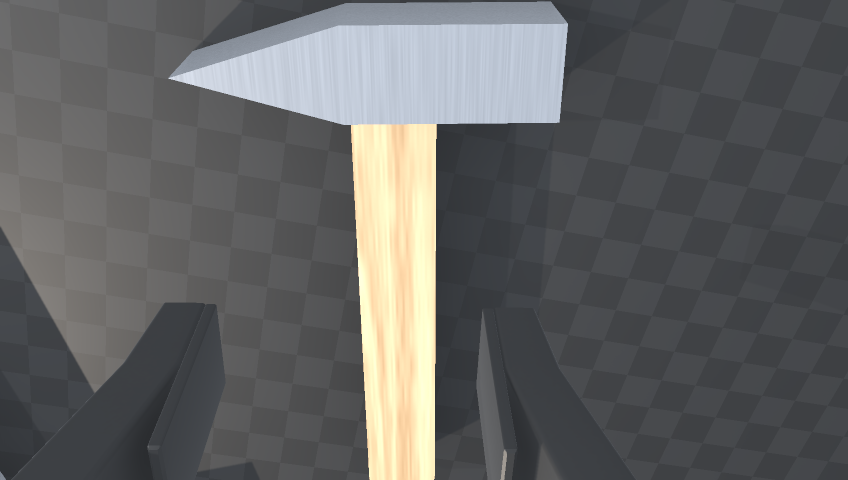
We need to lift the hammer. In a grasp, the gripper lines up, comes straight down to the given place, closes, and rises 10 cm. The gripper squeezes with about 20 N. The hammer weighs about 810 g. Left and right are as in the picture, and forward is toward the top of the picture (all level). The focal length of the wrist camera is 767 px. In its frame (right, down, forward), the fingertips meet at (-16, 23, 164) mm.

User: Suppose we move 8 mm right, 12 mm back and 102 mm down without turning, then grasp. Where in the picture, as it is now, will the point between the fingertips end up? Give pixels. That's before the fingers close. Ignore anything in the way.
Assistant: (395, 191)

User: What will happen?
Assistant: The fingers miss it, and close on air.

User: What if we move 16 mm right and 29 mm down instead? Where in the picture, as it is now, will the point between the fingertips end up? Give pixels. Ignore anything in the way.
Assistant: (424, 273)

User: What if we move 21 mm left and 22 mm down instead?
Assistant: (270, 290)

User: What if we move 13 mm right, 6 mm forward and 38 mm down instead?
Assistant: (410, 236)
